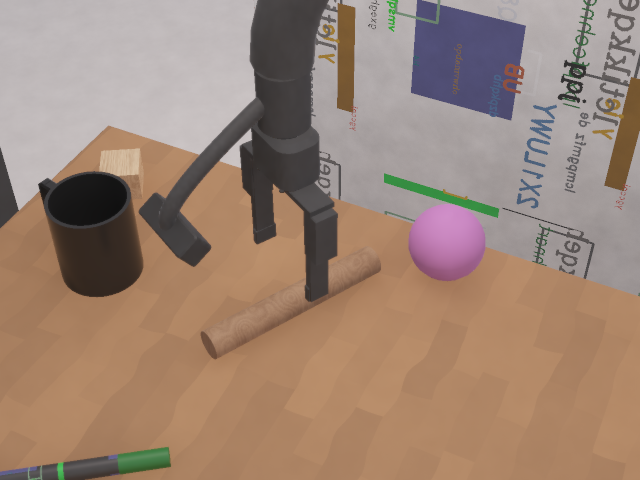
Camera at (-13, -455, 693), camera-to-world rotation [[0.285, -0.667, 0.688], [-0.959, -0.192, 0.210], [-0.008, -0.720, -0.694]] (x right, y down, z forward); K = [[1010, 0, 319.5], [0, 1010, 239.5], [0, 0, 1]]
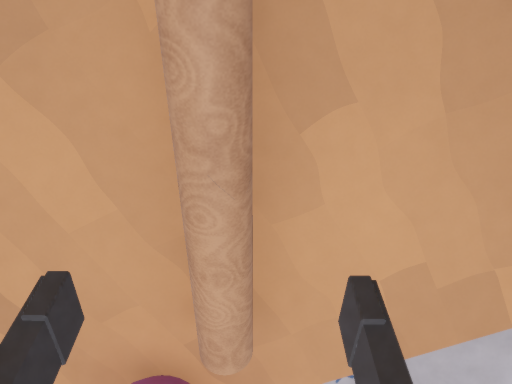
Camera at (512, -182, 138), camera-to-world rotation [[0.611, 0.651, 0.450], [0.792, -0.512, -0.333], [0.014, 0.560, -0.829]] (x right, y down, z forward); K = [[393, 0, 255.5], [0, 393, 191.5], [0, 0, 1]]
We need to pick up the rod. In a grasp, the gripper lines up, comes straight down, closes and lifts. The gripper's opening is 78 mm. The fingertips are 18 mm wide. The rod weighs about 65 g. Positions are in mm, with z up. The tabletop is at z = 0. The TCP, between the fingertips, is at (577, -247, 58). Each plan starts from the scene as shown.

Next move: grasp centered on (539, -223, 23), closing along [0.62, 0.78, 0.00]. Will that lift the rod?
No

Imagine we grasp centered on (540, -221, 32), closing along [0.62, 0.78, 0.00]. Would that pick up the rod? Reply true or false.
false

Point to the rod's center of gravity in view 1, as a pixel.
(293, 300)

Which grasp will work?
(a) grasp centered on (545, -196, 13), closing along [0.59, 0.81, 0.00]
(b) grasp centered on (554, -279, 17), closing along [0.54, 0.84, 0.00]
(a)

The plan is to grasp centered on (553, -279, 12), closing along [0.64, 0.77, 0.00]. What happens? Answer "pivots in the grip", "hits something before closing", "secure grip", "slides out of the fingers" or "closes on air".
hits something before closing

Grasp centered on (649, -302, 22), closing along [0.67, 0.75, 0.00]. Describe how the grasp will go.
It slips out of the fingers as they lift.

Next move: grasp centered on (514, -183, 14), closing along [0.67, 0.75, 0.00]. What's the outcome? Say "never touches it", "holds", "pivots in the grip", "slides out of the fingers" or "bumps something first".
holds

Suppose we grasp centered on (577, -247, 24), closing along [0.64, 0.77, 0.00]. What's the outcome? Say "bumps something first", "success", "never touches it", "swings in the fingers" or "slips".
slips

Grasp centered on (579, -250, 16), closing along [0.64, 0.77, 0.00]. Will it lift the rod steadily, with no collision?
Yes.

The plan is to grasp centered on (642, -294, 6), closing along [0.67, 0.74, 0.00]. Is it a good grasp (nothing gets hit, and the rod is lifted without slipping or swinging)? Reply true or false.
true

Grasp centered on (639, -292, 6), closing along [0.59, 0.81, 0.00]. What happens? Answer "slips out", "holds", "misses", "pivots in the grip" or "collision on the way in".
holds

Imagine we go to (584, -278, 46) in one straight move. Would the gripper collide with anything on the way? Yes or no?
No

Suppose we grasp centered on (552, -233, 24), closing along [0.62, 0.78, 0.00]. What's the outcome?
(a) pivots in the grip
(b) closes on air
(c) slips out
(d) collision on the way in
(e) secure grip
c

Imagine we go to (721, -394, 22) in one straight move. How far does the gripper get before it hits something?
About 109 mm

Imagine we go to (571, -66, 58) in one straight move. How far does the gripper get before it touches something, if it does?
About 114 mm
